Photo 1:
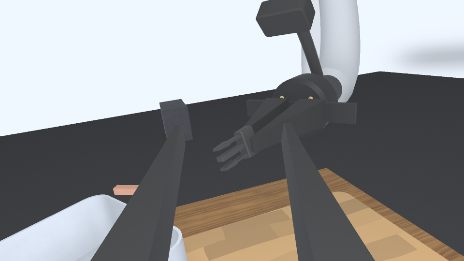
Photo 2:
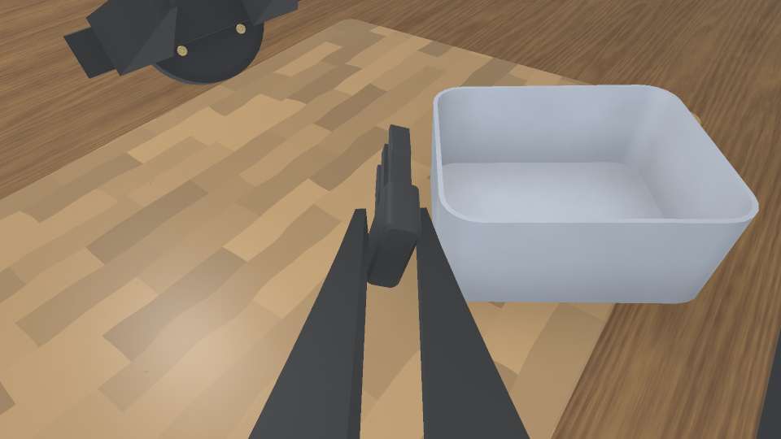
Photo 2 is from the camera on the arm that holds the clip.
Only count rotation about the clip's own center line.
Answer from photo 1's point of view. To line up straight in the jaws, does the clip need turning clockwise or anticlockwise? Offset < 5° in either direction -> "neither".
Clockwise
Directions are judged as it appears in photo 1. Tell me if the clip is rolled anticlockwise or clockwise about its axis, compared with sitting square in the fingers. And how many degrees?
17° anticlockwise
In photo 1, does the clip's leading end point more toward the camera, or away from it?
Toward
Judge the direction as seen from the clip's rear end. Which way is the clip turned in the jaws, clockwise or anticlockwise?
Clockwise
